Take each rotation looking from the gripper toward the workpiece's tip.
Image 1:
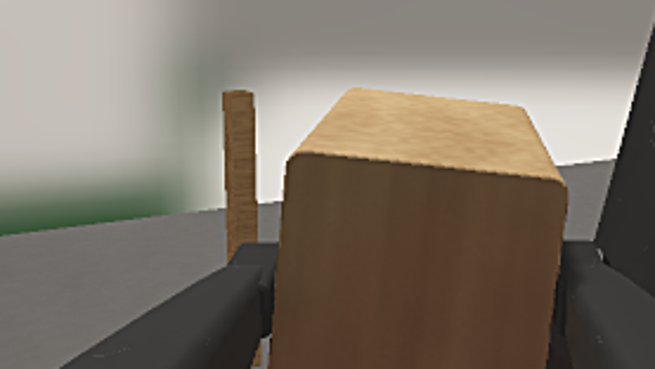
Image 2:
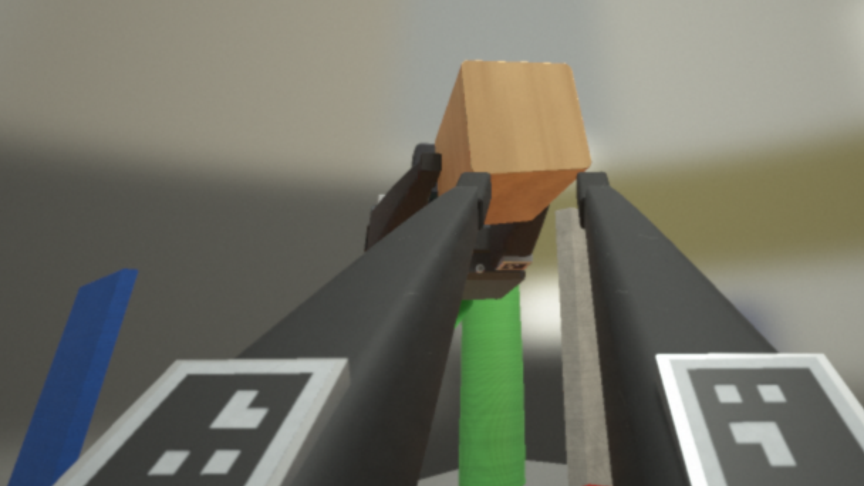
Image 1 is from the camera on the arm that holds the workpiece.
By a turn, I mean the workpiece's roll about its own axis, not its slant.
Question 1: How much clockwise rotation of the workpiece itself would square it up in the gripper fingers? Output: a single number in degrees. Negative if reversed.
-7

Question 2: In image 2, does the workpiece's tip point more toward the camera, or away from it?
Toward
